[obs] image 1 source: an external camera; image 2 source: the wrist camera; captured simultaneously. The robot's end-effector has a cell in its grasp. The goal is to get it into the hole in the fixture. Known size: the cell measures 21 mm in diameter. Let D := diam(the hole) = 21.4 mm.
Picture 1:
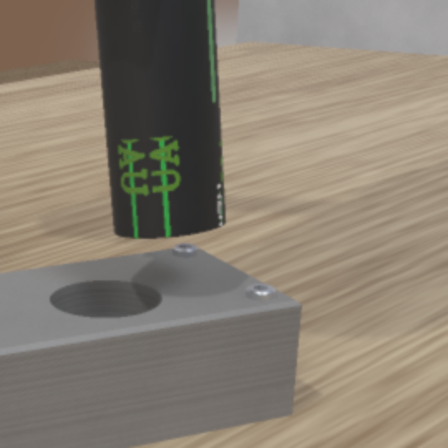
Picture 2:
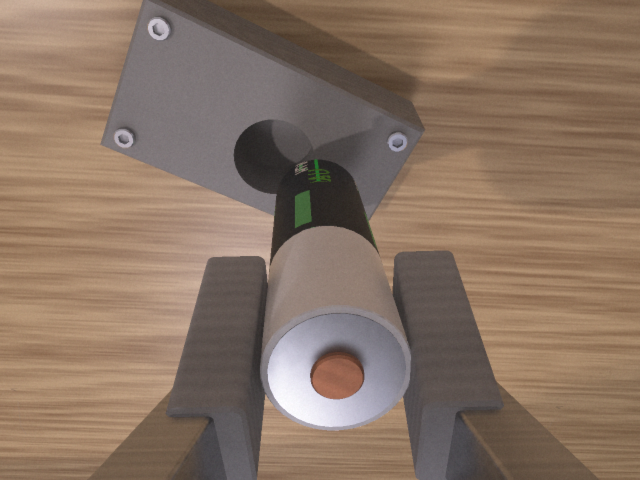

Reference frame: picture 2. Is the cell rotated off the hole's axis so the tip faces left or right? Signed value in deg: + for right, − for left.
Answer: -1
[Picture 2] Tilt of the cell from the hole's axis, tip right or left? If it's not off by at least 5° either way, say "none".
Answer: none
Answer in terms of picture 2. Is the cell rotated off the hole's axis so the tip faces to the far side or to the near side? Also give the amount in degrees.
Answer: 8° to the far side
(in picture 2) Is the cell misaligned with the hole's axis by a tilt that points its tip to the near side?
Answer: no
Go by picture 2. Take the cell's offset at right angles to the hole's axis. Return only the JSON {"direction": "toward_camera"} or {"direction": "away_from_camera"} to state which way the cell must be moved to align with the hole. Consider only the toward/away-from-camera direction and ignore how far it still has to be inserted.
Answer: {"direction": "toward_camera"}
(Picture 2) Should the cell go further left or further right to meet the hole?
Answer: left
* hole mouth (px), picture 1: [105, 298]
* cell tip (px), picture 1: [169, 229]
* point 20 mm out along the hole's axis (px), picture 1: [106, 194]
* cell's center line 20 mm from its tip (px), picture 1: [162, 120]
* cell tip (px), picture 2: [317, 199]
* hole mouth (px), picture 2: [274, 158]
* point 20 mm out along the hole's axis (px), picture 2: [269, 192]
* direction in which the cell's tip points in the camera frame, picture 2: [-0.04, -0.41, 0.91]
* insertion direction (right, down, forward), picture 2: [-0.01, -0.53, 0.85]
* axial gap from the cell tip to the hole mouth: 12.0 mm
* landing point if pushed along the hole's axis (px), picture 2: [317, 178]
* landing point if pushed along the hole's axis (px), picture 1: [167, 289]
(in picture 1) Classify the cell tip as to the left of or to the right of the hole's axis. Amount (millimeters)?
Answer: 11.8 mm right
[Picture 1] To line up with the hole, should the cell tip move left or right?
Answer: left
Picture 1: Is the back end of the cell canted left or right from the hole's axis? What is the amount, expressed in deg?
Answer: 5° left
